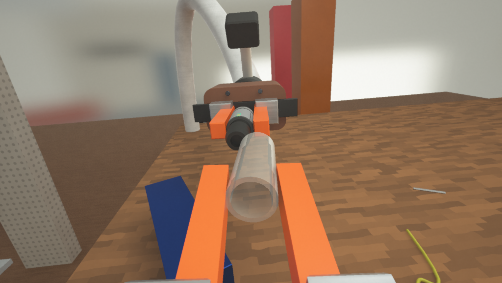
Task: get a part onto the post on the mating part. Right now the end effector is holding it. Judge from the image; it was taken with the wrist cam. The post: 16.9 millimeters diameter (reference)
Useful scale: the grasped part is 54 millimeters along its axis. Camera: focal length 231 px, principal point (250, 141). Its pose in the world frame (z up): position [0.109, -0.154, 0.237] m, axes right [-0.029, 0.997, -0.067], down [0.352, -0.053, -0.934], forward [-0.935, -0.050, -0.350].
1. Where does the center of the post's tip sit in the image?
(236, 141)
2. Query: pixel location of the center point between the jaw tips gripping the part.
(252, 173)
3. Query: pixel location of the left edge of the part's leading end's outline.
(240, 145)
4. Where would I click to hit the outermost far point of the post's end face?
(235, 150)
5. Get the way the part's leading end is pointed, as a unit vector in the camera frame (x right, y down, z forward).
[0.07, -0.36, 0.93]
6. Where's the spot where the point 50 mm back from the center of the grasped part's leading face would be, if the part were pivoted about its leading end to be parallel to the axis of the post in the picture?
(256, 190)
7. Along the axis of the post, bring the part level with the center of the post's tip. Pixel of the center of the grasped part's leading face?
(257, 144)
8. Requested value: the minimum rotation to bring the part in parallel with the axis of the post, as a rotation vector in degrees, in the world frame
[0, -2, 2]
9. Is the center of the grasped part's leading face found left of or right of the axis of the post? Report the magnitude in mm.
Right, 13.5 mm
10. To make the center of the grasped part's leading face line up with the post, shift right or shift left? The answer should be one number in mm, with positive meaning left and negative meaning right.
+13.5
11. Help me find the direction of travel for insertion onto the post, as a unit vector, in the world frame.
[-1.00, 0.00, -0.04]
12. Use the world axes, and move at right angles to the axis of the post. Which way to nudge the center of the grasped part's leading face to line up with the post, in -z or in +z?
+z
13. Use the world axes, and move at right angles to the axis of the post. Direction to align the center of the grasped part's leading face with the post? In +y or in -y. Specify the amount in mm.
-y, 13.1 mm
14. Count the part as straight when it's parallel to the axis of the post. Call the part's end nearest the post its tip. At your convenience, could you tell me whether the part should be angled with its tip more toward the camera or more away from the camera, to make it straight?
Away
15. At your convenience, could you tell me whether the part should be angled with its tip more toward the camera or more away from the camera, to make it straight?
Away
